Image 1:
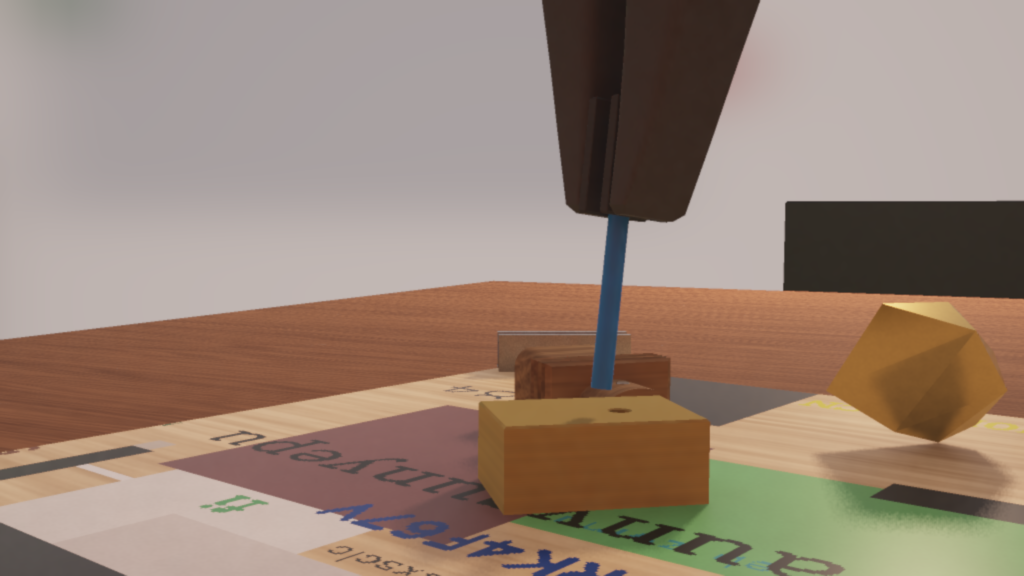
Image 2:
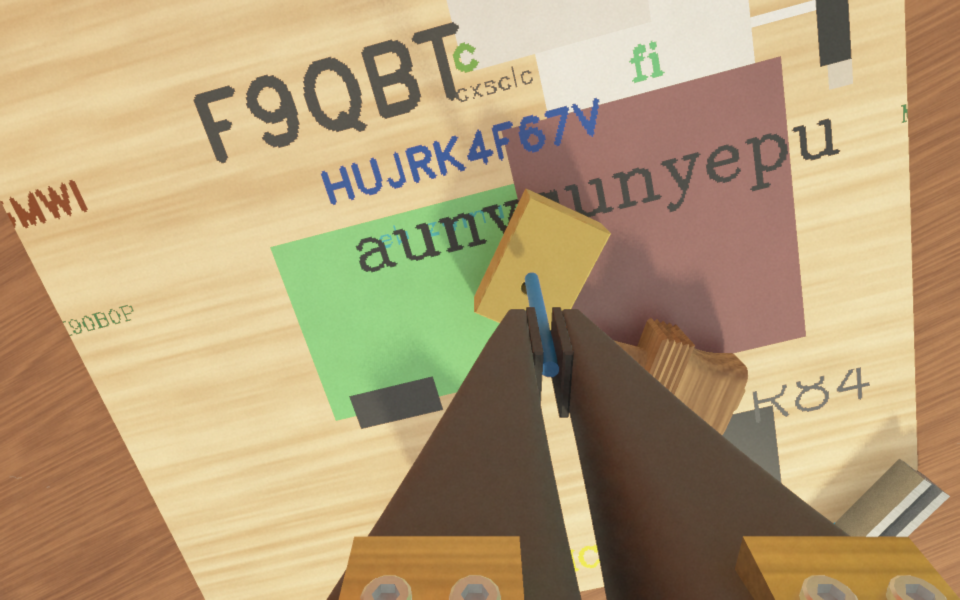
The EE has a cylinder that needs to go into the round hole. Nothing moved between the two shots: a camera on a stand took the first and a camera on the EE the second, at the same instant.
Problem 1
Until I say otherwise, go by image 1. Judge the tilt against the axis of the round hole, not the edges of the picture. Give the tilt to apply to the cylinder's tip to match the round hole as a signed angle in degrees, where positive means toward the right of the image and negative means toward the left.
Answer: +5°
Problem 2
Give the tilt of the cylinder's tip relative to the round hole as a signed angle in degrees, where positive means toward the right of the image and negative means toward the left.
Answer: -5°
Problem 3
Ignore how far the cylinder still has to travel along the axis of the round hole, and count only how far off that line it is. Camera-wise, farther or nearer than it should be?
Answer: Nearer
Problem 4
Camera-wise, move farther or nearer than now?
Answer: Farther
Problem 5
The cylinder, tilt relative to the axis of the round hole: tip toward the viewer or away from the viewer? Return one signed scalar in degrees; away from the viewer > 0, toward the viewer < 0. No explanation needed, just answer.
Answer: -4
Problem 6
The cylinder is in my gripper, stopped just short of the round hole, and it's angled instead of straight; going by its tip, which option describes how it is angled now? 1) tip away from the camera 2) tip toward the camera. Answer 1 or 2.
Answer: 2
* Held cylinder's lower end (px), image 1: (601, 388)
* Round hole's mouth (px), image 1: (619, 410)
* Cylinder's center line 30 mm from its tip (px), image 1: (616, 237)
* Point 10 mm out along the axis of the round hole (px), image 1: (620, 360)
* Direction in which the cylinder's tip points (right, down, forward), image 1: [-0.10, 0.99, 0.01]
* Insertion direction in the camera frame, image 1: [-0.01, 1.00, 0.07]
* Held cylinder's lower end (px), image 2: (531, 278)
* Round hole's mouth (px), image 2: (527, 287)
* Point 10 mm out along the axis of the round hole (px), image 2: (530, 298)
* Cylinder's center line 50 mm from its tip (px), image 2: (548, 364)
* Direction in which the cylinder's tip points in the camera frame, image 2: [0.00, -0.42, 0.91]
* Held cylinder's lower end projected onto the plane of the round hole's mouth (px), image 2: (530, 274)
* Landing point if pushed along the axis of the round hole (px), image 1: (600, 412)
